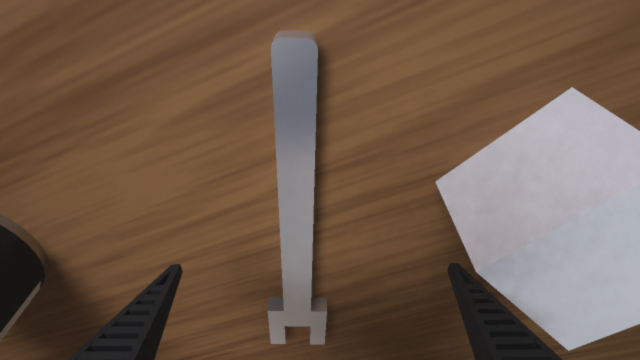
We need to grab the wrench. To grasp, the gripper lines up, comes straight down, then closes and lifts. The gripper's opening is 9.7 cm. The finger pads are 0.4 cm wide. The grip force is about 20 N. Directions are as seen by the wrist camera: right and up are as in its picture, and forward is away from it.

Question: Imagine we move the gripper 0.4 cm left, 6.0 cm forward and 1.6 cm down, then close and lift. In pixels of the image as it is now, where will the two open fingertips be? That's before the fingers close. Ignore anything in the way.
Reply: (218, 269) and (399, 268)

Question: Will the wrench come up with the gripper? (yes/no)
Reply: yes
